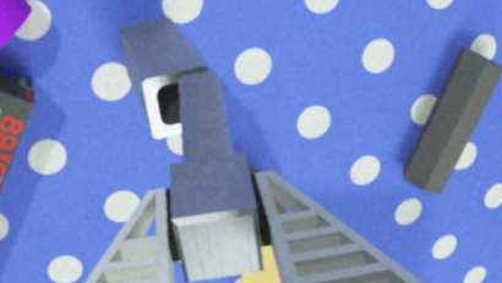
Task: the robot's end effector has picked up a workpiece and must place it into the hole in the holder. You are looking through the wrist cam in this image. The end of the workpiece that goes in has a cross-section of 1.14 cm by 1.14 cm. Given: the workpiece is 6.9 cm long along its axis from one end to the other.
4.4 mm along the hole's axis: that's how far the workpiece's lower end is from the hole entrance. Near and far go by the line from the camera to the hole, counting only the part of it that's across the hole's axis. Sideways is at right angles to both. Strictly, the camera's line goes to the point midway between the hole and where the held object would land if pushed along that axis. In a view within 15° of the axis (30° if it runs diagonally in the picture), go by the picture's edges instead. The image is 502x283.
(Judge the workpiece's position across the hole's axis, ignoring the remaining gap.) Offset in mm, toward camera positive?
2 mm
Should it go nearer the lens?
No
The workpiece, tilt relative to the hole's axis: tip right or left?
Right
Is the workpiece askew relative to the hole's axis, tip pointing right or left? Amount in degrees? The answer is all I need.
11.2° right
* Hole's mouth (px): (180, 102)
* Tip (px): (200, 91)
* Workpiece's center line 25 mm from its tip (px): (206, 135)
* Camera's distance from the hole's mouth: 19.1 cm
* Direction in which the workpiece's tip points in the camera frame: [-0.10, -0.57, 0.81]
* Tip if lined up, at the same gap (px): (183, 108)
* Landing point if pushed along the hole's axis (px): (196, 85)
